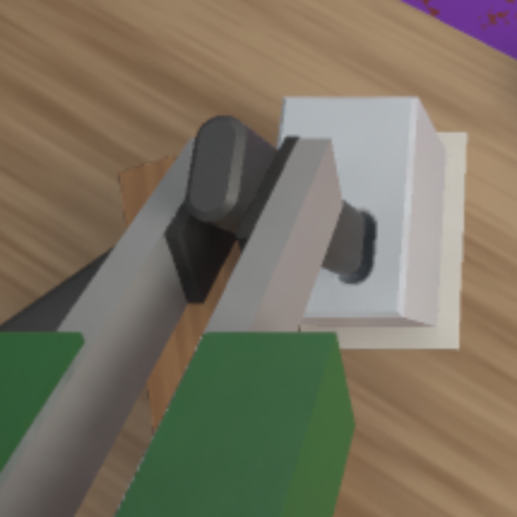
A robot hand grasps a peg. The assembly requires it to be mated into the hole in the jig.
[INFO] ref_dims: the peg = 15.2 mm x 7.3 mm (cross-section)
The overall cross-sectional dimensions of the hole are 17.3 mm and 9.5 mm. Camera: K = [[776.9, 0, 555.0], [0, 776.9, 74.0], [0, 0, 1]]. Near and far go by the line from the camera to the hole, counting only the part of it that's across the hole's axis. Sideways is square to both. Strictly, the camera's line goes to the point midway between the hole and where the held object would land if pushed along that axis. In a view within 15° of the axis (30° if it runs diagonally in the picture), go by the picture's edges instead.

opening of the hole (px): (353, 245)
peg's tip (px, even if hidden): (348, 242)
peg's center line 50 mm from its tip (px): (274, 200)
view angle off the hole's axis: 16 degrees
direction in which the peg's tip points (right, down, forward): [0.00, 0.35, 0.94]
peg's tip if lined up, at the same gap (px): (348, 242)
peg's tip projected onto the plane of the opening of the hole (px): (353, 245)
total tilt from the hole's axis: 0 degrees
